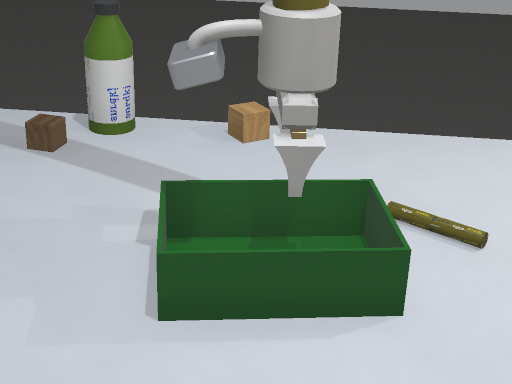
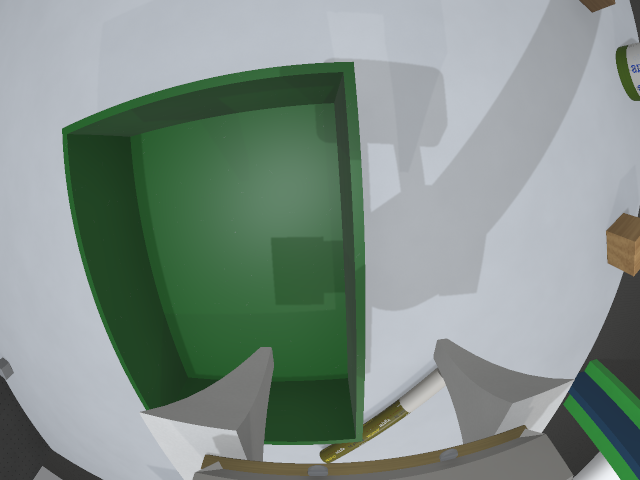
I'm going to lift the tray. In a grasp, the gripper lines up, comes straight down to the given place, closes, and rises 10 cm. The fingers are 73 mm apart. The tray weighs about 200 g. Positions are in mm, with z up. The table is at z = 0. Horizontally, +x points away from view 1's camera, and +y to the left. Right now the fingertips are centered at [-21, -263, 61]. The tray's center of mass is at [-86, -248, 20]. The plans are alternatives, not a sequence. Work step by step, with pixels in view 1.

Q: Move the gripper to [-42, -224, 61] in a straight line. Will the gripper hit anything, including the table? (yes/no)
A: Path of the gripper's tip: [291, 178] to [247, 187]
Height above the table: 61 mm to 61 mm
Nothing is in the way.
Answer: no

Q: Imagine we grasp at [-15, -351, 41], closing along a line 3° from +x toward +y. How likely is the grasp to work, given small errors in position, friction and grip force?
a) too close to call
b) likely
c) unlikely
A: Open fingertips: [378, 183] and [394, 216]
Their height above the table: 41 mm
Way in: clear.
Between the pads: nothing. They close 6 mm to the side of it.
Answer: c

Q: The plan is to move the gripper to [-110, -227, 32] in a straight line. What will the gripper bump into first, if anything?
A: Path of the gripper's tip: [291, 178] to [249, 254]
Height above the table: 61 mm to 32 mm
After 39 mm, a finger hits the tray at [281, 179].
Answer: The tray

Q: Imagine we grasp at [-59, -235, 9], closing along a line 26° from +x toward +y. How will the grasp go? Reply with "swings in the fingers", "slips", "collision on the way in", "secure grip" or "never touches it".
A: Open fingertips: [241, 232] and [277, 269]
Their height above the table: 9 mm
Way in: a finger hits the tray at [246, 181].
Answer: collision on the way in

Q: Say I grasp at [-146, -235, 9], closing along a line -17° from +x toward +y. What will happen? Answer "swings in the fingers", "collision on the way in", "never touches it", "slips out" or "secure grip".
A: Open fingertips: [244, 328] and [272, 280]
Their height above the table: 9 mm
Way in: clear.
The fingers overlap it by 50 mm from their tips.
Width at the pads: 17 mm
Once gripped, the pads press on it head-on.
Weight: about 200 g
Center of mass: [274, 253], 69 mm horizontally from the middle of where it's gripped
The pads can hold that.
Answer: secure grip

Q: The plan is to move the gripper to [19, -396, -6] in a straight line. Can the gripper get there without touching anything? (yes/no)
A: Path of the gripper's tip: [291, 178] to [422, 230]
Height above the table: 61 mm to -6 mm
After 73 mm, a finger hits the tray at [375, 191].
Answer: no
